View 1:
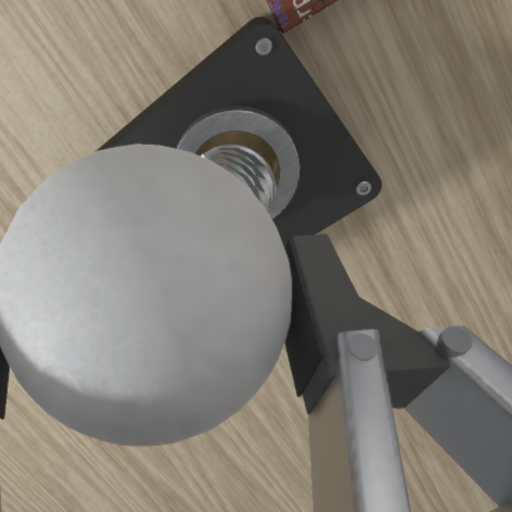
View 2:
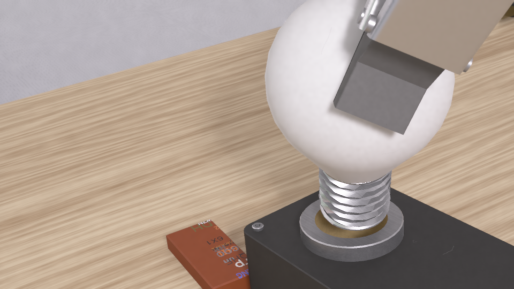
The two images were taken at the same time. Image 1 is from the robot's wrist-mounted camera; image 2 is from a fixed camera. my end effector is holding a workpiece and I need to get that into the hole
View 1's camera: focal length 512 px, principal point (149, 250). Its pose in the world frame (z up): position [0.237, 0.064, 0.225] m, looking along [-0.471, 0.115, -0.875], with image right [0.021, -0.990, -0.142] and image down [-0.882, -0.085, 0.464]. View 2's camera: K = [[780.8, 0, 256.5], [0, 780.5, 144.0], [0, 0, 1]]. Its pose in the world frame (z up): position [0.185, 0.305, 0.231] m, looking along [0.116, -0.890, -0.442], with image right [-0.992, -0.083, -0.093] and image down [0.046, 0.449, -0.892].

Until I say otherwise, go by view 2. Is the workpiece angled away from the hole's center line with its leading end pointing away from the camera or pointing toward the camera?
away
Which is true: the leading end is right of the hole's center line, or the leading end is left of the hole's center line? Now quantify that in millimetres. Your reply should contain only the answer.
right, 1.3 mm
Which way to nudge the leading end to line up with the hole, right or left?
left
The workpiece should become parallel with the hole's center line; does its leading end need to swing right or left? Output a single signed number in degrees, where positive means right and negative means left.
3
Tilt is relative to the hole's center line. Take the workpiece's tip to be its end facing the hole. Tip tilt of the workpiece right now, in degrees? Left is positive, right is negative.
+3°
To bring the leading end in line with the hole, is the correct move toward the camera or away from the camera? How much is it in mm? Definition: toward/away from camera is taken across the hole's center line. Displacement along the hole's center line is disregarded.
toward, 0.2 mm
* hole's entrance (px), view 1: (234, 174)
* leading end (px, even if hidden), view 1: (234, 185)
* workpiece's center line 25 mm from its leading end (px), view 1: (204, 220)
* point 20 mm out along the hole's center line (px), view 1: (234, 200)
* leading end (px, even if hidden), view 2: (354, 205)
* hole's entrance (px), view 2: (351, 218)
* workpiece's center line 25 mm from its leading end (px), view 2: (355, 157)
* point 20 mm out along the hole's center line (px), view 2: (348, 170)
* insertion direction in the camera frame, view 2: [0.09, 0.89, 0.44]
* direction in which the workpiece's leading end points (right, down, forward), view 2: [0.06, 0.71, 0.70]
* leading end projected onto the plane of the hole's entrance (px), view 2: (354, 217)
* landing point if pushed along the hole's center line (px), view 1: (234, 178)
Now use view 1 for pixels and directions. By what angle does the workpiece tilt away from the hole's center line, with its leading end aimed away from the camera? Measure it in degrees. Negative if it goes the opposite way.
-1
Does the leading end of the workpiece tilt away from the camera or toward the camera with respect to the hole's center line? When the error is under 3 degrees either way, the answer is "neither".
neither
